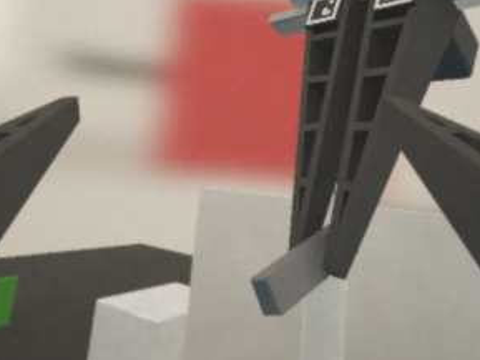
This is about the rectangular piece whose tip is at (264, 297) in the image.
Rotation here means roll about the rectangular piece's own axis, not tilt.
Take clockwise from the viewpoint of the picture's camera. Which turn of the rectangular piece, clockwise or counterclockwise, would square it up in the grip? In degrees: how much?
clockwise, 16 degrees
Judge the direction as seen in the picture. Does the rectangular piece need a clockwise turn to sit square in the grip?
yes
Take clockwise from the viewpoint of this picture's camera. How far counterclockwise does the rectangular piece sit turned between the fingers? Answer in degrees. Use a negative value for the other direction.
16
